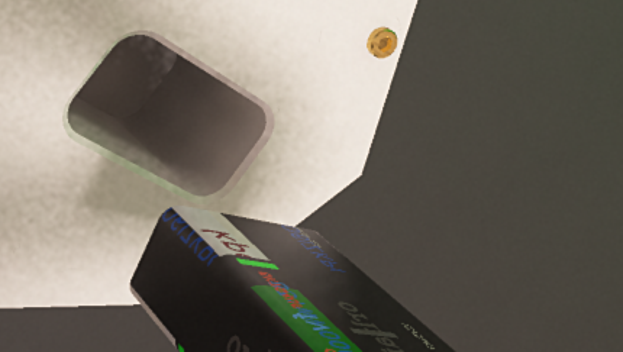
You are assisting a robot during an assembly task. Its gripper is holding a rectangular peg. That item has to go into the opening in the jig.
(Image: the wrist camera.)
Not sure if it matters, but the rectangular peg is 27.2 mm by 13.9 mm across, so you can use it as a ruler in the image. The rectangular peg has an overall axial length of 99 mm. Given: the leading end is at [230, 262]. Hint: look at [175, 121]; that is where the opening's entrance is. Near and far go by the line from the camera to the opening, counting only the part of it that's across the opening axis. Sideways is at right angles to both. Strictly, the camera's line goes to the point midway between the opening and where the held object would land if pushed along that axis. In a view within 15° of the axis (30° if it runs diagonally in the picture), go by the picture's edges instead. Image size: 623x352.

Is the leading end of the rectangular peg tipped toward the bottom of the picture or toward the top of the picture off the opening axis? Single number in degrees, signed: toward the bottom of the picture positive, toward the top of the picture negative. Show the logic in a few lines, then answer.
Leading end at [230, 262]
20 mm back along its center line: [296, 328]
If it were straight, that would be at [296, 328]
The difference has a component of 0.2 px toward the bottom of the picture
At about 8.08 px/mm, that's 0.2 / 8.08 = 0.0 mm
Its back end leans asin(0.0 / 20) = 0° that way
Answer: 0
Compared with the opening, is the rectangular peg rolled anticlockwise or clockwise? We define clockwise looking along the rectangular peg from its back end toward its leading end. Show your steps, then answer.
Across its leading end, its midline runs from [210, 306] to [250, 218]
Matched to the opening, that would run from [200, 303] to [260, 221]
So it's rolled about 14° anticlockwise
Answer: Anticlockwise
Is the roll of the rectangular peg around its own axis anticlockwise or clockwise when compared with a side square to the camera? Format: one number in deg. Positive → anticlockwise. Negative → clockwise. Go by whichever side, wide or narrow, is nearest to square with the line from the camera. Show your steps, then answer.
Across its leading end, its midline runs from [210, 306] to [250, 218]
Square to the camera, that would run from [192, 298] to [267, 227]
So it's rolled about 29° anticlockwise
Answer: 29
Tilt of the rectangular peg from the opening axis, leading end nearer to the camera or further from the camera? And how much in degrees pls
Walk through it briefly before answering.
If it were straight, the rectangular peg would be seen about 38° from end-on
It's seen about 38° from end-on
Its back end leans 38 - 38 = 0°
Answer: 0°
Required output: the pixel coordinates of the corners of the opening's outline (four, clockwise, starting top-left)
[133, 26], [278, 118], [213, 206], [56, 124]
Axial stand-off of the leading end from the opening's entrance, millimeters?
24.2 mm
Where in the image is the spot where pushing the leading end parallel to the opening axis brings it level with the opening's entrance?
[164, 196]
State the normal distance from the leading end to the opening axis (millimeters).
12.8
